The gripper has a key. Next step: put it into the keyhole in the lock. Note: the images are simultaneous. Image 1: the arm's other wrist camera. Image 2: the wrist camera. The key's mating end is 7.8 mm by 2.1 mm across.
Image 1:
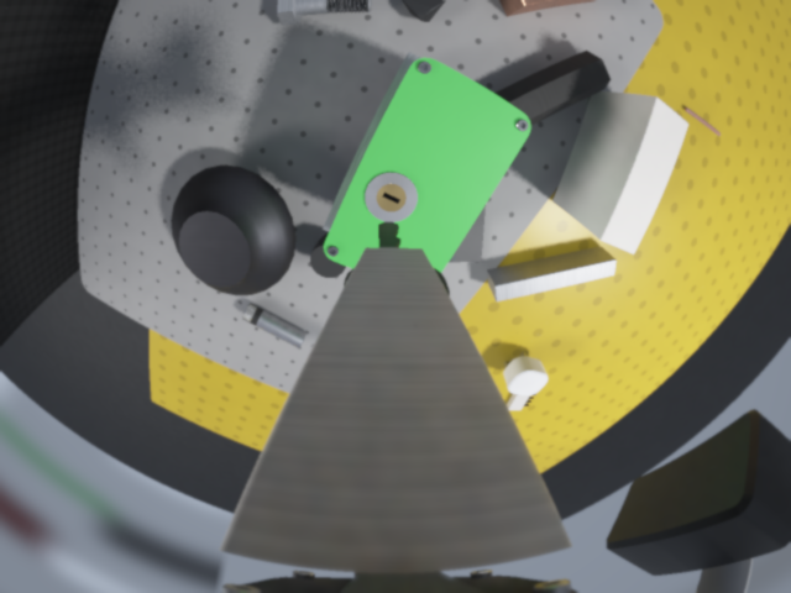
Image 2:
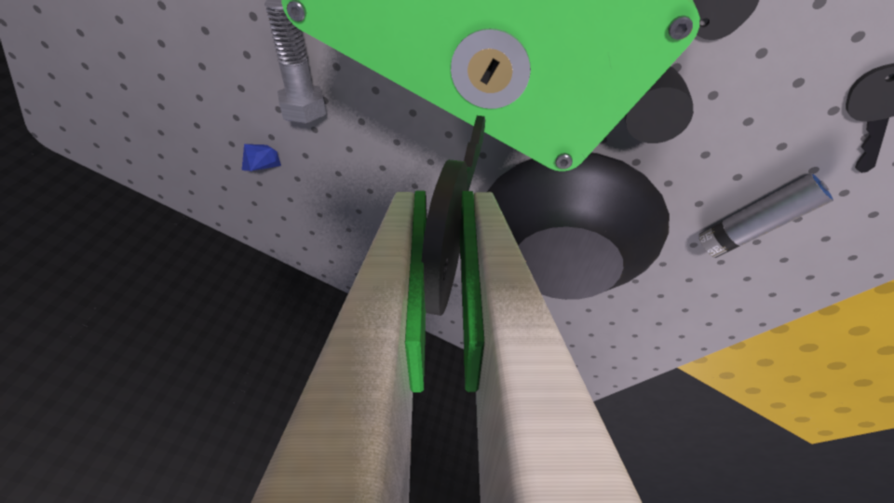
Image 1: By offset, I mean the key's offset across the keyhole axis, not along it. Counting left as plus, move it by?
-1 mm
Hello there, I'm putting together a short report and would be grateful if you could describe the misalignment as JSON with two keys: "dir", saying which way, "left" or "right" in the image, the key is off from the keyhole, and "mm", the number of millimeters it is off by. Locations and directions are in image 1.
{"dir": "left", "mm": 1}
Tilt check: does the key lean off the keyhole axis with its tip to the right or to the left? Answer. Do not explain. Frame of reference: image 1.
left
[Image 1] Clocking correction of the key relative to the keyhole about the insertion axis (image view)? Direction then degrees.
CW 25 deg
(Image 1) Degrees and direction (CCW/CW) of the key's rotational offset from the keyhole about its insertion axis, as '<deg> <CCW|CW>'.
25 CCW
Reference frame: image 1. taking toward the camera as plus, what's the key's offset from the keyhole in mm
-2 mm
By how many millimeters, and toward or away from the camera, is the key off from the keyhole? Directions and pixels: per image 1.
2 mm away from the camera.
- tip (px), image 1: (388, 223)
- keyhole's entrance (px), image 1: (391, 198)
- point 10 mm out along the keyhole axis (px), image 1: (391, 204)
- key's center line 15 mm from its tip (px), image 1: (390, 240)
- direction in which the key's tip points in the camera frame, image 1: [-0.06, -0.57, 0.82]
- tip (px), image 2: (481, 123)
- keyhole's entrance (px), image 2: (489, 71)
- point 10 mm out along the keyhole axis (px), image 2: (484, 86)
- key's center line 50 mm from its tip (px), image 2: (441, 252)
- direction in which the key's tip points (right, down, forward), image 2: [0.20, -0.68, 0.71]
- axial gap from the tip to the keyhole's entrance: 28 mm
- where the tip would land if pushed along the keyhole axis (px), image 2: (495, 75)
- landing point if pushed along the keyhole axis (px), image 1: (389, 202)
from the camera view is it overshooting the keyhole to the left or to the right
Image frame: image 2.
to the right
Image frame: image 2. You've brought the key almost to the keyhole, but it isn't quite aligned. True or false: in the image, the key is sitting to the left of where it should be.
False
